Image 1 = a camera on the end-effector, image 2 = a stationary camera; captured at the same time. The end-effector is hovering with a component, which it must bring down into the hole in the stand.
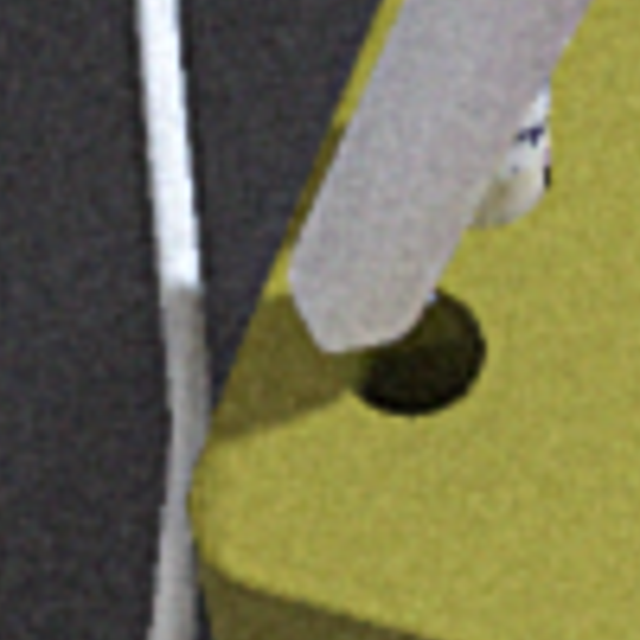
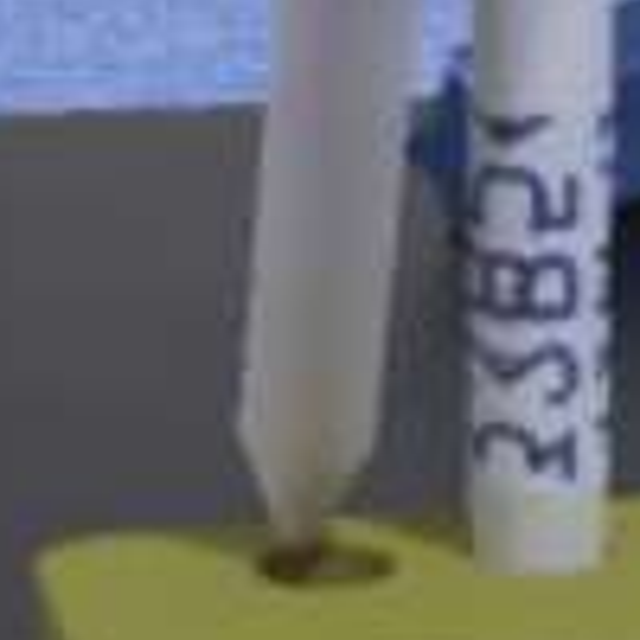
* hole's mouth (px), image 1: (410, 350)
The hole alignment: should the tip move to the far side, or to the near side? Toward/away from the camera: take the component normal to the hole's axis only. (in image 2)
near side
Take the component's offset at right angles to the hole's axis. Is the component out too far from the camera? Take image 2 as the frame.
Yes
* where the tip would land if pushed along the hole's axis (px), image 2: (297, 544)
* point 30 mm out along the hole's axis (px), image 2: (317, 97)
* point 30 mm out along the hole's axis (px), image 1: (400, 83)
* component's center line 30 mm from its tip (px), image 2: (336, 113)
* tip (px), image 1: (331, 336)
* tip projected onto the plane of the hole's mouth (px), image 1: (332, 340)
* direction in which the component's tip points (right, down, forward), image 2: [-0.07, 0.84, 0.53]
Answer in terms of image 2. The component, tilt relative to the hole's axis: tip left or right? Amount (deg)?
left, 5°
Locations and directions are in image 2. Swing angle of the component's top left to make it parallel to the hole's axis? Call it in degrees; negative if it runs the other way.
5
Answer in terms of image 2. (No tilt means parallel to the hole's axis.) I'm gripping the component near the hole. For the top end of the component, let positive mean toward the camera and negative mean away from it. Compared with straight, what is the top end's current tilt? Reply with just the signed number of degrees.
14
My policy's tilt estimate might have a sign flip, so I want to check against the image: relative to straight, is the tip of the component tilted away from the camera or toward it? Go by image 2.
The tip is tilted away from the camera.
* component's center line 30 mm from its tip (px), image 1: (451, 91)
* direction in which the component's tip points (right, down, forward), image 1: [-0.42, 0.38, 0.83]
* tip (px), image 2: (297, 538)
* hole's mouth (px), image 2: (323, 566)
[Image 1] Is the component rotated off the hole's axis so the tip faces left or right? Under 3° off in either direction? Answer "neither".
left
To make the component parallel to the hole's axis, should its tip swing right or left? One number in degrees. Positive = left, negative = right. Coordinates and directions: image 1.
-15
